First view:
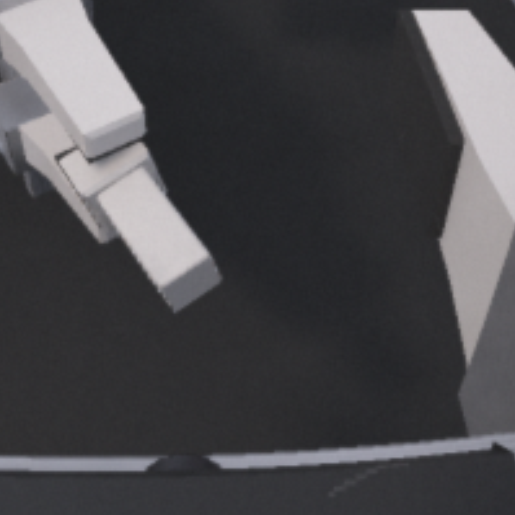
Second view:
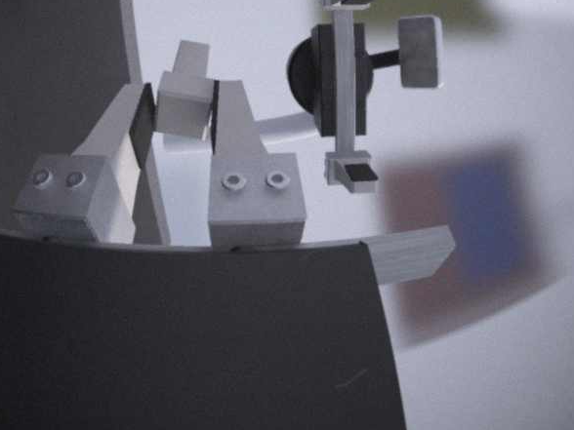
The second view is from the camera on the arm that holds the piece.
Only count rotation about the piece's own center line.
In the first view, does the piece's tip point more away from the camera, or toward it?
Toward

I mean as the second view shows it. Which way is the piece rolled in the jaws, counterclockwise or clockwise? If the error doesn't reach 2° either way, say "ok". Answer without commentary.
Clockwise
